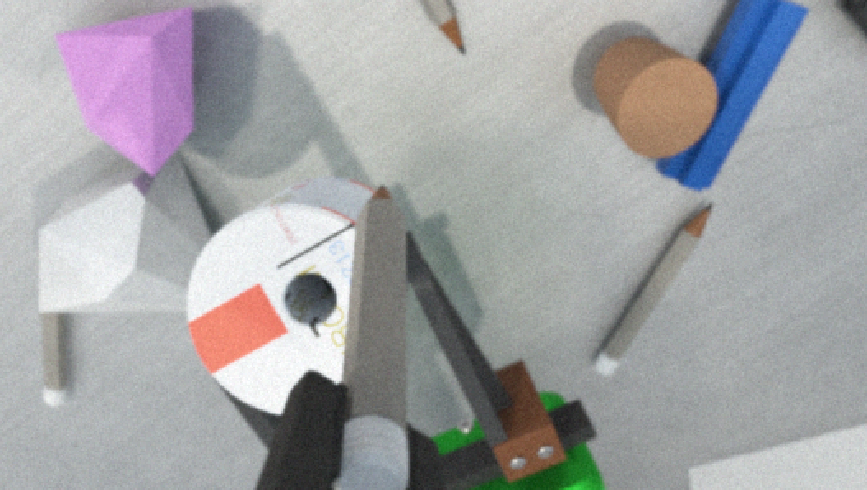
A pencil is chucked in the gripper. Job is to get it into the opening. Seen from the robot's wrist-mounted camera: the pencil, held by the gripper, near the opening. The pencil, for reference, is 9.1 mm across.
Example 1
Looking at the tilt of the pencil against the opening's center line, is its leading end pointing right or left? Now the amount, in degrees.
Left, 2 deg
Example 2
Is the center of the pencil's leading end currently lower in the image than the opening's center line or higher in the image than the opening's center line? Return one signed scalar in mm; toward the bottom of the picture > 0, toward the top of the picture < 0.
-23
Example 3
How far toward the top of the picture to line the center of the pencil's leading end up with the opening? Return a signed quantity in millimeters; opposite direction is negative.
-23
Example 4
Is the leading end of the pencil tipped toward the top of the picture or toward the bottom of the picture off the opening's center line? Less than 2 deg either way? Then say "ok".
Up
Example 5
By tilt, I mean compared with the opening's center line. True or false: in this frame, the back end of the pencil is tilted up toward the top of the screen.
False
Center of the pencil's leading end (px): (382, 187)
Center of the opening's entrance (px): (310, 299)
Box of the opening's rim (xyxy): [284, 273, 337, 325]
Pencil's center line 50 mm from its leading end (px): (376, 321)
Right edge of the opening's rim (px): (337, 300)
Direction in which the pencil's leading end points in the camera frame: [0.03, -0.59, 0.80]
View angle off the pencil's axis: 24 deg
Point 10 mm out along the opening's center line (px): (303, 310)
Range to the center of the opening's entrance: 18.7 cm
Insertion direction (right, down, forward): [0.07, -0.31, 0.95]
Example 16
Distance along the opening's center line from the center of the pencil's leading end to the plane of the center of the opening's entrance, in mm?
Can't tell exactly when looking along the axis: roughly 0 to 19 mm. A look from the side would settle it.
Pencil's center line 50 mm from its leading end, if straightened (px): (361, 221)
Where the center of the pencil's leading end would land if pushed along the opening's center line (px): (382, 186)
